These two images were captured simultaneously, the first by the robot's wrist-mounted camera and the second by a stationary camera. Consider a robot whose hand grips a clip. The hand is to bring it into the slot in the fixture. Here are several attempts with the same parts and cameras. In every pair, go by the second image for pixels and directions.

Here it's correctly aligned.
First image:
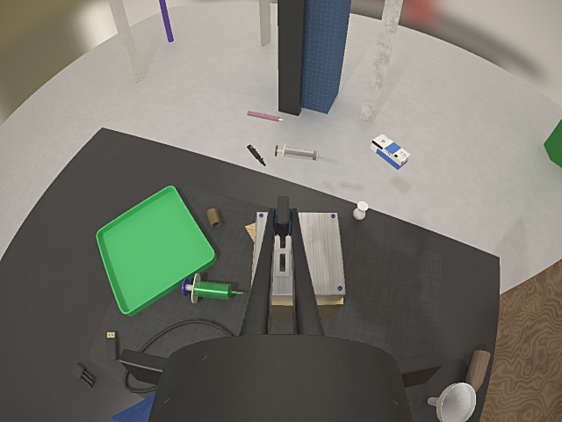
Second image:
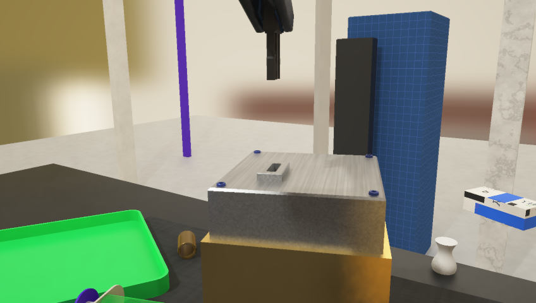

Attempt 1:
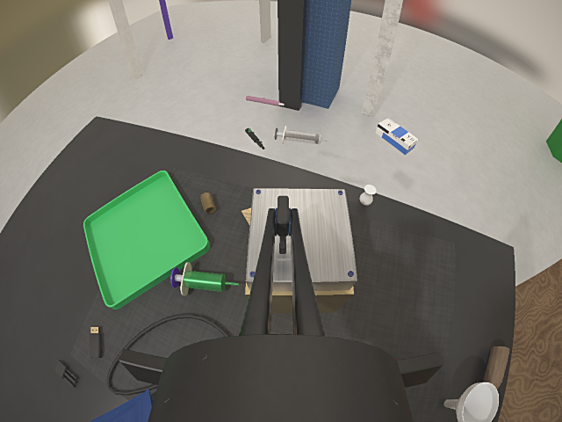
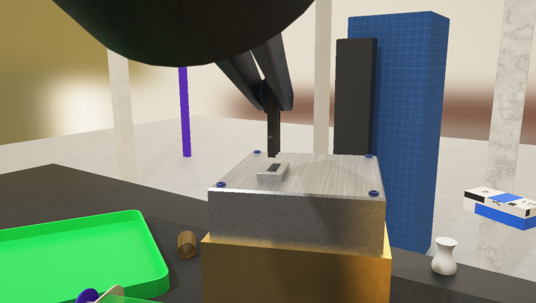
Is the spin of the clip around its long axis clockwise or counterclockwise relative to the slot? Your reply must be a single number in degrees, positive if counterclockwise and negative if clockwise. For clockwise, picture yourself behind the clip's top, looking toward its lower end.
0
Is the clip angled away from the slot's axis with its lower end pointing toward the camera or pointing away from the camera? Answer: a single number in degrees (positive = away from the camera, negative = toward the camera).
0
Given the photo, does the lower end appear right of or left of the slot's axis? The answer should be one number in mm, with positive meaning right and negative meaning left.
0.0
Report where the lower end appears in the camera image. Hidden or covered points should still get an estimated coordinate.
(274, 154)
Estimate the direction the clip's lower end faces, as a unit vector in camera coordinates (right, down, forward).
[0.01, 0.98, 0.22]

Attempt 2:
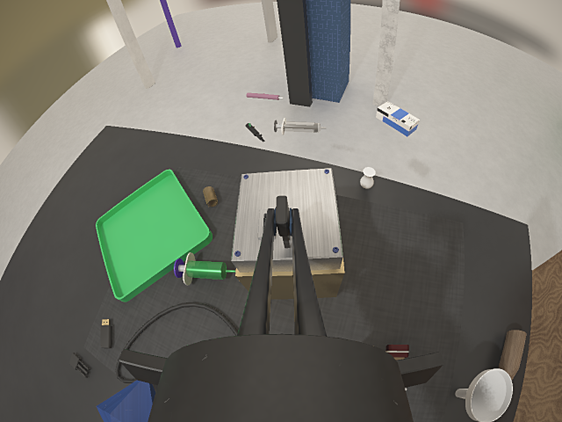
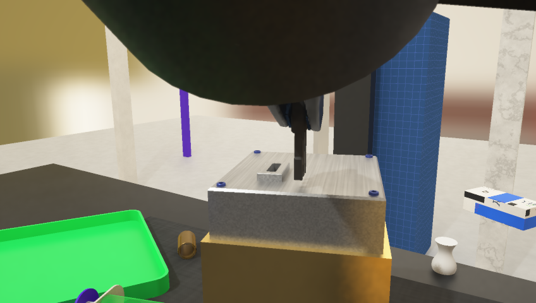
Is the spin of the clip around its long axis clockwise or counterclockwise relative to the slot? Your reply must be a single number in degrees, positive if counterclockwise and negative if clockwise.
0
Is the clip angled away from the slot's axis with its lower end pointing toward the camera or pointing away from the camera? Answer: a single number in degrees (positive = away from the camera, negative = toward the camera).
0
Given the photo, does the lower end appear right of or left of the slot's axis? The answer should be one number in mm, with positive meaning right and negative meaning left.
14.1
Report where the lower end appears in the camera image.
(300, 176)
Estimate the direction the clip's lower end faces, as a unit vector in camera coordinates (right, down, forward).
[0.00, 0.98, 0.22]

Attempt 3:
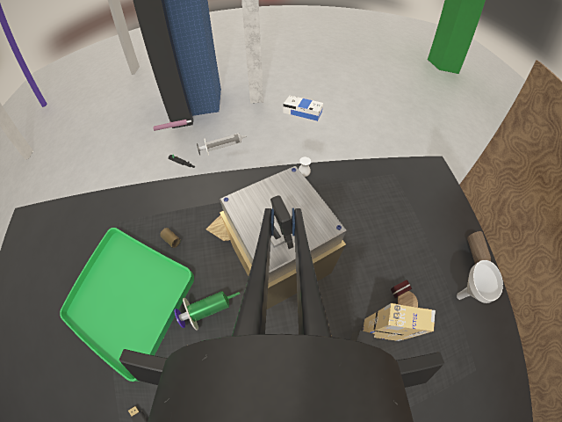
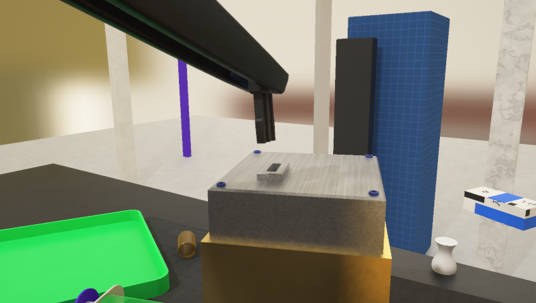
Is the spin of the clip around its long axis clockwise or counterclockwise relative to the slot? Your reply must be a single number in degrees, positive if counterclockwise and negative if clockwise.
-8
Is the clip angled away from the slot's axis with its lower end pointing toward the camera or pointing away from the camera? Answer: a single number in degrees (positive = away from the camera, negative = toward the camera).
-7
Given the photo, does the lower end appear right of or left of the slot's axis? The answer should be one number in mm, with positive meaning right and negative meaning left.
-3.9
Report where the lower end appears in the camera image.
(266, 141)
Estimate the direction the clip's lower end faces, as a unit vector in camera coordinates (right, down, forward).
[0.07, 0.99, 0.10]

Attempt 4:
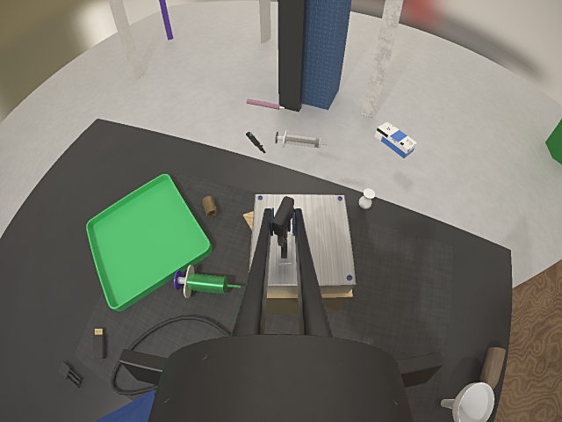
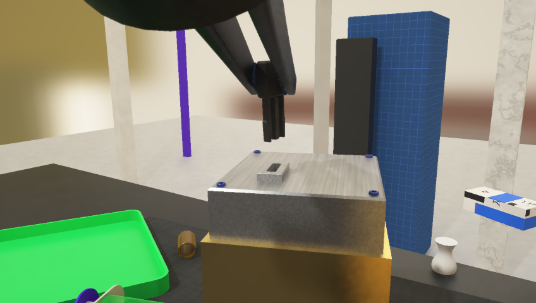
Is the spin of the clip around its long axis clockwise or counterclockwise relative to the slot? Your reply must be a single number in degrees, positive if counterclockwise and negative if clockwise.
-22
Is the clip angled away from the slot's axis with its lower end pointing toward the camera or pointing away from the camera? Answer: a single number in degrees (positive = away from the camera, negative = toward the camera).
2
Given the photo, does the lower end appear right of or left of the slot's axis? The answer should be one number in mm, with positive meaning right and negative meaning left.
0.4
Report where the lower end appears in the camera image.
(274, 139)
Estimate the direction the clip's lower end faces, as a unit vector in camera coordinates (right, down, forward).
[0.04, 0.97, 0.25]
